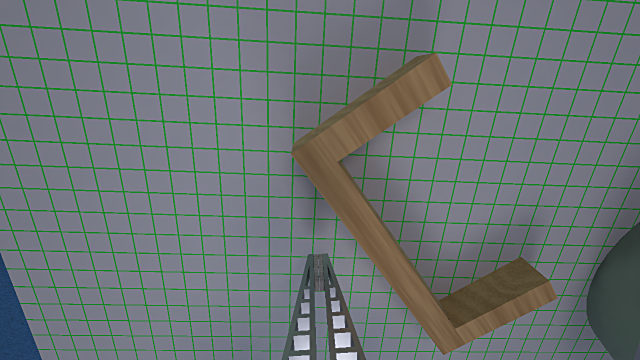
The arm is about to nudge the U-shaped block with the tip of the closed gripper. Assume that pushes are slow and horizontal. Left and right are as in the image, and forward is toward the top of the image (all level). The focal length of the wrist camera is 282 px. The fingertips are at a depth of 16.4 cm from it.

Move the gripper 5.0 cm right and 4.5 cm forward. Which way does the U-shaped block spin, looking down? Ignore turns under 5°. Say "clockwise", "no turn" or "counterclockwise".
clockwise

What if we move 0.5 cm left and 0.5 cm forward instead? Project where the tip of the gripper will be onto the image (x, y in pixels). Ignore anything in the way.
[309, 251]
